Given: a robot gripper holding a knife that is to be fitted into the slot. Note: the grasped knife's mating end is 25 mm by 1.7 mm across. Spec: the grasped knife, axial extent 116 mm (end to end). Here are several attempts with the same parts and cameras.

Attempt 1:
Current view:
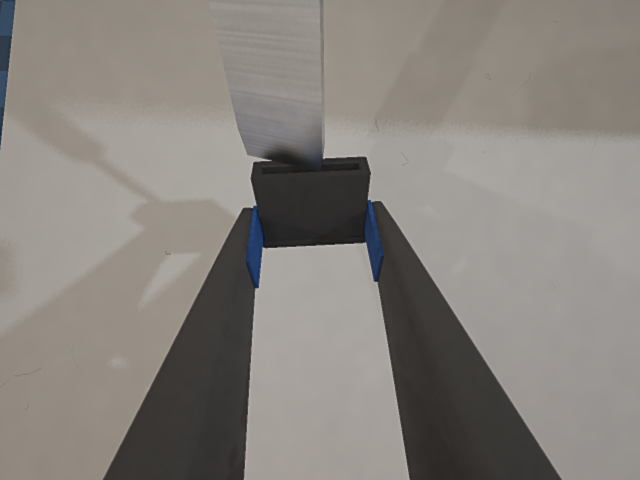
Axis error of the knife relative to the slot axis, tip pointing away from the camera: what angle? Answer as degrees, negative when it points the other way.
0
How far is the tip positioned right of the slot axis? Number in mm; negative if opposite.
-7.5
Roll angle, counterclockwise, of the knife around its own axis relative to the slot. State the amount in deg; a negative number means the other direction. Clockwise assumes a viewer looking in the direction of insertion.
-26
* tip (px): (283, 162)

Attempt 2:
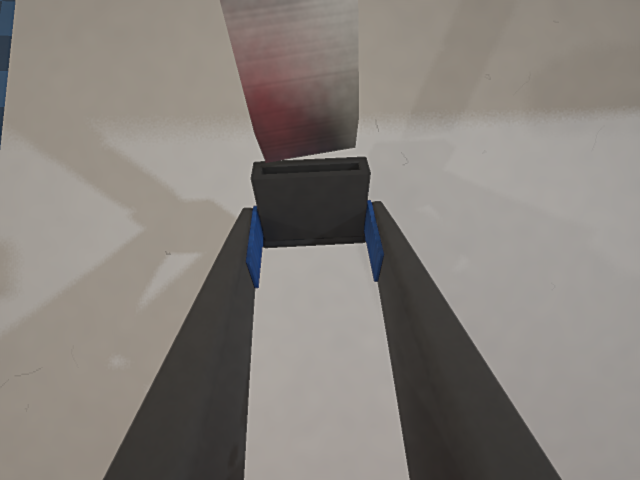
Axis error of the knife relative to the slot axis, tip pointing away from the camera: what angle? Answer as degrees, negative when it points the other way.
-3
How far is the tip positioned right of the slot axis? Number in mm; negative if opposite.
0.2
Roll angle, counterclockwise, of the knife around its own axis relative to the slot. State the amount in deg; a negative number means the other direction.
6
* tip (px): (310, 154)

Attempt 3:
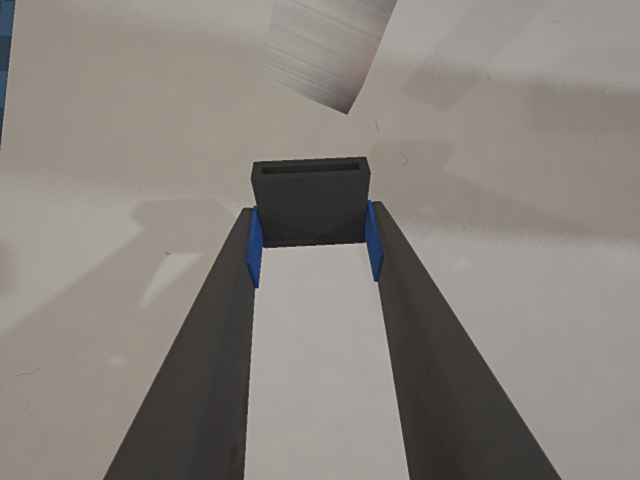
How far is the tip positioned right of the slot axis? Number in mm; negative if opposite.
0.0
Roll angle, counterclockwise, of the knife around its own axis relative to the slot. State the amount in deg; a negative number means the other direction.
-15
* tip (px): (306, 97)
